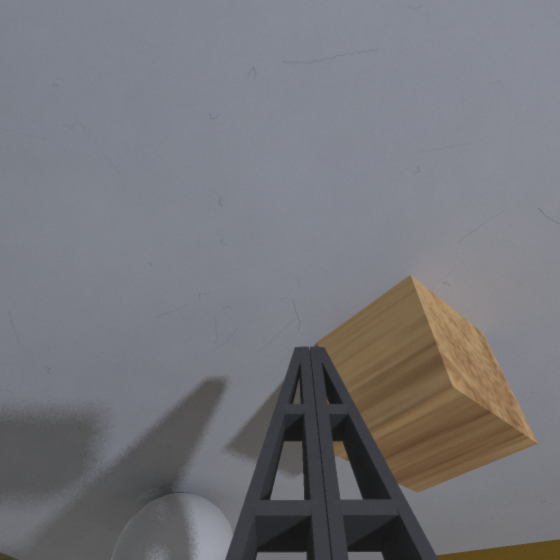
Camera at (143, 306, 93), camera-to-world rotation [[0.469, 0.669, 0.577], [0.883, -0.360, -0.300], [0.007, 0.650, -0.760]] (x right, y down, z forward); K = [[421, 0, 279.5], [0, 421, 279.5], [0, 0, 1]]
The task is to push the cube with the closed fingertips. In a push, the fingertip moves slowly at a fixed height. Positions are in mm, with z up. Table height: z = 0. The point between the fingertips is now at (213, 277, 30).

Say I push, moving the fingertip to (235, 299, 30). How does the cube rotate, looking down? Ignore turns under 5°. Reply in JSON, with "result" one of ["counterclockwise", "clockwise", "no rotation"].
{"result": "clockwise"}

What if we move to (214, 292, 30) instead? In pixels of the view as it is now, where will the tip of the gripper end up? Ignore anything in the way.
(369, 334)

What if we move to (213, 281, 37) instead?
(324, 372)
